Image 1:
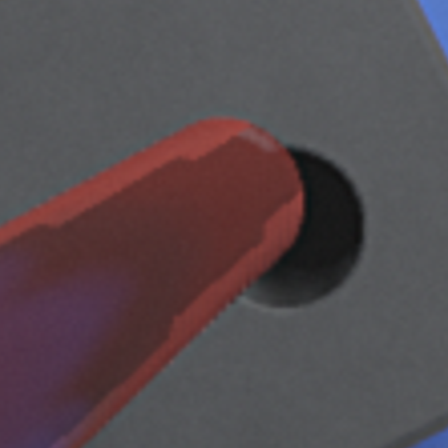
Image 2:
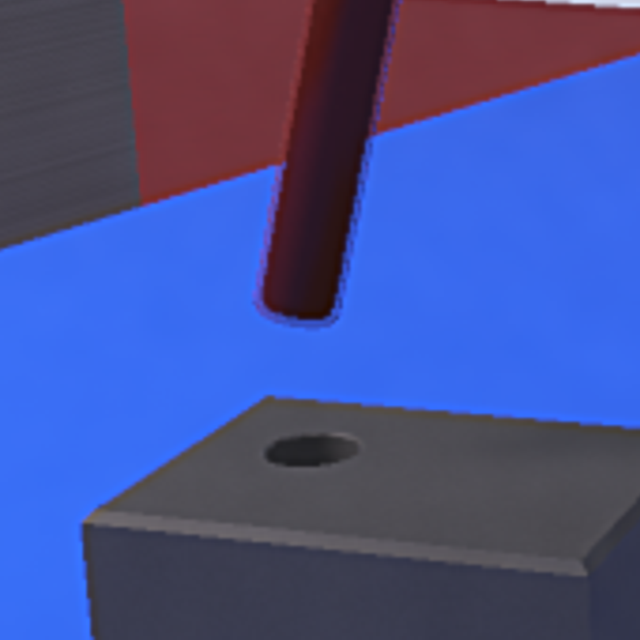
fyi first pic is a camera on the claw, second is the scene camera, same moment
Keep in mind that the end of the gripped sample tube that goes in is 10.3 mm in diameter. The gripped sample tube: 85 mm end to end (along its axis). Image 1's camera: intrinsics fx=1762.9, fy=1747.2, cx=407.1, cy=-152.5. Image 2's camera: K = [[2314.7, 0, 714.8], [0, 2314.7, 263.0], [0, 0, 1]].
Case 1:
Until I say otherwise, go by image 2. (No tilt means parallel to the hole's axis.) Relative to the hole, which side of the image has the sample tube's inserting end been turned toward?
Left
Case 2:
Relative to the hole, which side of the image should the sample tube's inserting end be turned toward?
Right
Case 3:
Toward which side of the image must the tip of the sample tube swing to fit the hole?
Right
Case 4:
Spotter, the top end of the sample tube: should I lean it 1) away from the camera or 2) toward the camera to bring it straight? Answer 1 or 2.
1
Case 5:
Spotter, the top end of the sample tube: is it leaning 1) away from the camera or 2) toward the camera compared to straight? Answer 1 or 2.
2
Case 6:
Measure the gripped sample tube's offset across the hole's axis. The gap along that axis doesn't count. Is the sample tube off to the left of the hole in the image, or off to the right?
It's off to the left.
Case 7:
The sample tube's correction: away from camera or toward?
Away from the camera.
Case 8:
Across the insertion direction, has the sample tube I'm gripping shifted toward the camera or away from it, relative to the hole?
It has shifted toward the camera.
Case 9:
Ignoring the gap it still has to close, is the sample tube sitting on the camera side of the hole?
Yes
